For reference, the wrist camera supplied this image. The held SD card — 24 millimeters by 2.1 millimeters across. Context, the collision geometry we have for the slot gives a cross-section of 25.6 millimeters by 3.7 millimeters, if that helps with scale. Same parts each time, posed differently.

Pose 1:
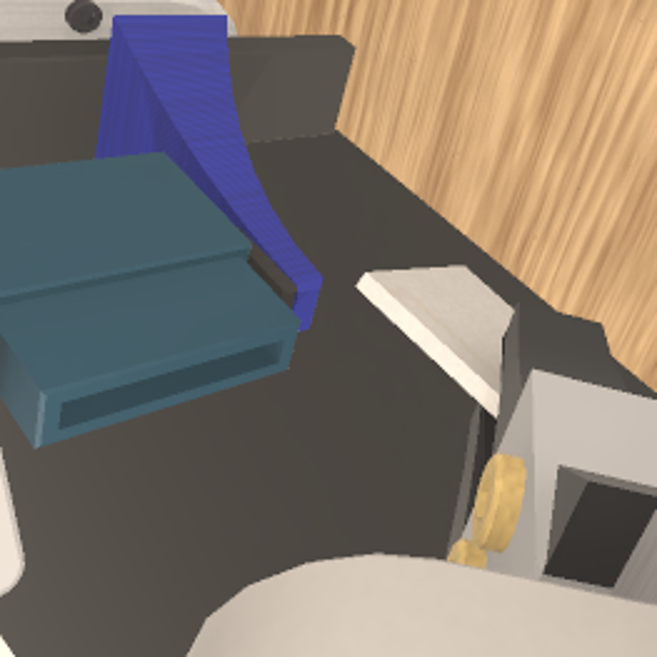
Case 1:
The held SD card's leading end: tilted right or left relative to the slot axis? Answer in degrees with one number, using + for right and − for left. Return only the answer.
-2

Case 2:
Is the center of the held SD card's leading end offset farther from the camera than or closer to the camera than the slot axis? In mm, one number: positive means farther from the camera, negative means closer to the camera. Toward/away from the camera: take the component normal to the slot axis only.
8.1
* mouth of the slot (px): (180, 381)
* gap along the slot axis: 4.7 mm

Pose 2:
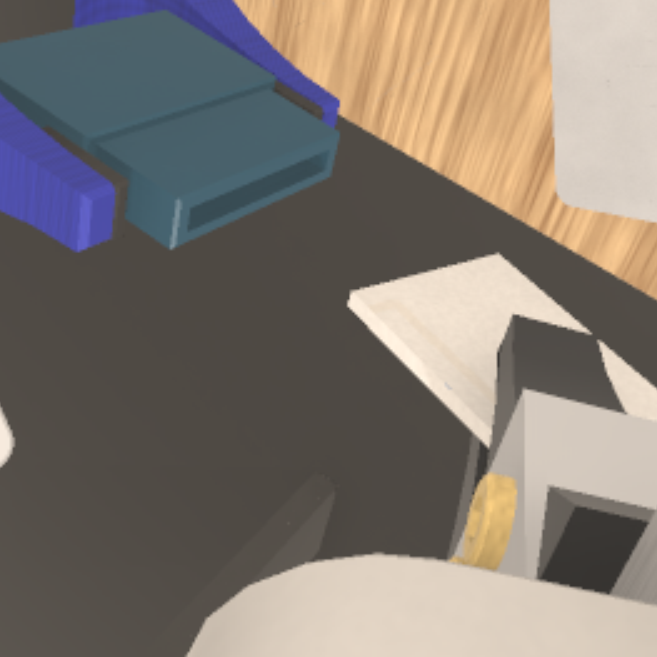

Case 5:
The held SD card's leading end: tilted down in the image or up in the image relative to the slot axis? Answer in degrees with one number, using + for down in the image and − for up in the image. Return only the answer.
-8

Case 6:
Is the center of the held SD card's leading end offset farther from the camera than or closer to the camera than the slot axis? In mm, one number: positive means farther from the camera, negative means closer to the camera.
-1.6
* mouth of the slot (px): (263, 187)
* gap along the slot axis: 26.5 mm
